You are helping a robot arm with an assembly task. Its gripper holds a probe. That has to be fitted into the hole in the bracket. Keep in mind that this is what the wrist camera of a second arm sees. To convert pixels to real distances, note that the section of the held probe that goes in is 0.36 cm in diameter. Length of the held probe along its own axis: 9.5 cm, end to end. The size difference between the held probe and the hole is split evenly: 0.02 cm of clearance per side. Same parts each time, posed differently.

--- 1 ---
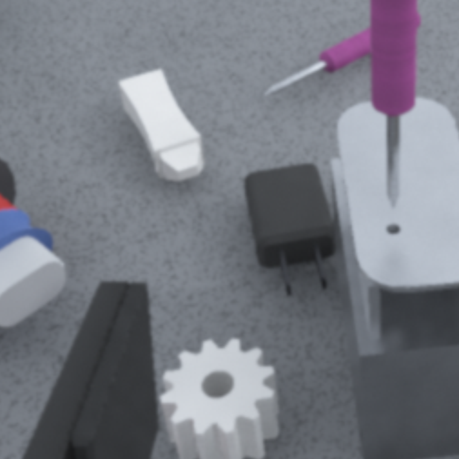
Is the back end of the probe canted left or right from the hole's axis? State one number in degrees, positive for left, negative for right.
0
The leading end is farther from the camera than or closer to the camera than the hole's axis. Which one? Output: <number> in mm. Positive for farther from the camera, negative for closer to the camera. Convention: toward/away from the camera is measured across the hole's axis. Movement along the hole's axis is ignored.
0
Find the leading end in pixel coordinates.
(393, 208)
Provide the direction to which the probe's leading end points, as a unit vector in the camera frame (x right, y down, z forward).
[0.02, 0.81, 0.59]

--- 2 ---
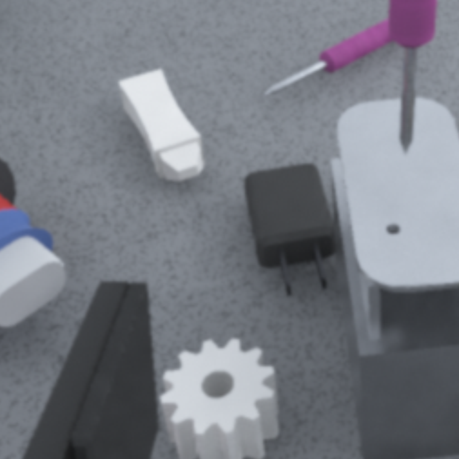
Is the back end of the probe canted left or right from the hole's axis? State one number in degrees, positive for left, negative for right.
-2
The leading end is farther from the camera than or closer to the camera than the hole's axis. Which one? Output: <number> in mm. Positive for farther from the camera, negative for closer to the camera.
-3
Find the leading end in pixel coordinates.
(405, 154)
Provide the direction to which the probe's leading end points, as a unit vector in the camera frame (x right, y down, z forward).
[-0.01, 0.82, 0.57]
